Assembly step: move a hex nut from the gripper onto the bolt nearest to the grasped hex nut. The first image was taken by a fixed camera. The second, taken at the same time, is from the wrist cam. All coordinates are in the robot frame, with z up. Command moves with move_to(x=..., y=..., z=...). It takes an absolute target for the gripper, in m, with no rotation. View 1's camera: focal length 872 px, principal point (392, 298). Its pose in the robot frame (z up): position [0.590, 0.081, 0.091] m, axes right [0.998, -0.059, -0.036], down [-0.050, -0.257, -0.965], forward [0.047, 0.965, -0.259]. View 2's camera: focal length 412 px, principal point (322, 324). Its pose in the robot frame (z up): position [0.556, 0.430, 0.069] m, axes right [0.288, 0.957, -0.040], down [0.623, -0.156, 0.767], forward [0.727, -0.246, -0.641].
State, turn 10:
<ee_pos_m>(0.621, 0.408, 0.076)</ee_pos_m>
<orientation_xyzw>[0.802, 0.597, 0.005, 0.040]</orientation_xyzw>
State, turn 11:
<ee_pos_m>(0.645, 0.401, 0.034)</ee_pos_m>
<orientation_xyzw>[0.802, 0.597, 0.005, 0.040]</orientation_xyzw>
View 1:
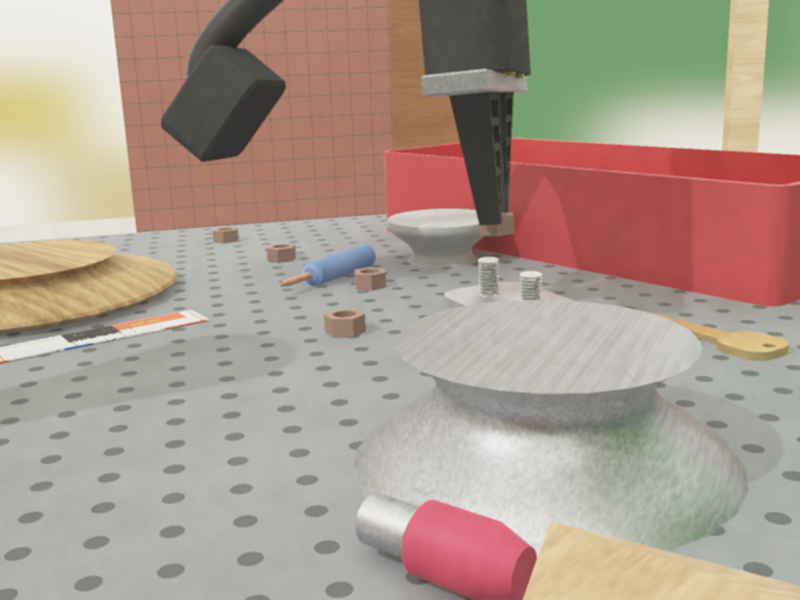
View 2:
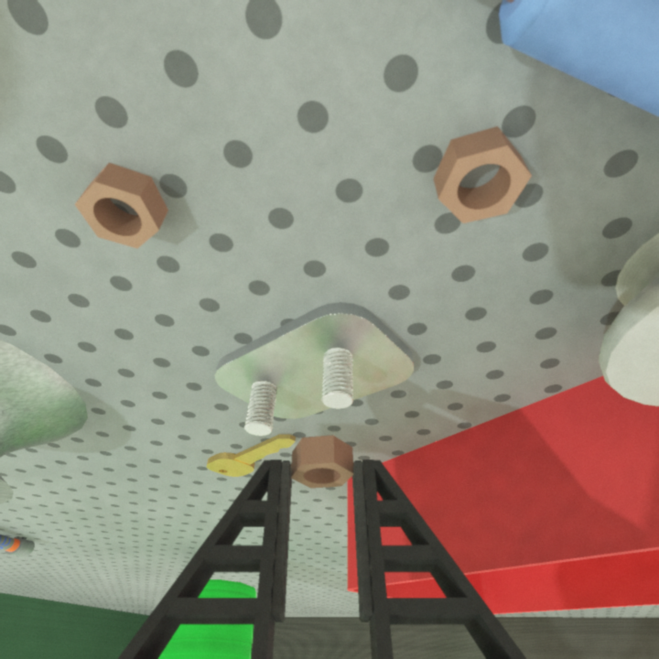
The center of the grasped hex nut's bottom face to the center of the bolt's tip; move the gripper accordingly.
move_to(x=0.642, y=0.405, z=0.023)
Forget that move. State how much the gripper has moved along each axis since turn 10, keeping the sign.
(0.024, -0.007, -0.042)
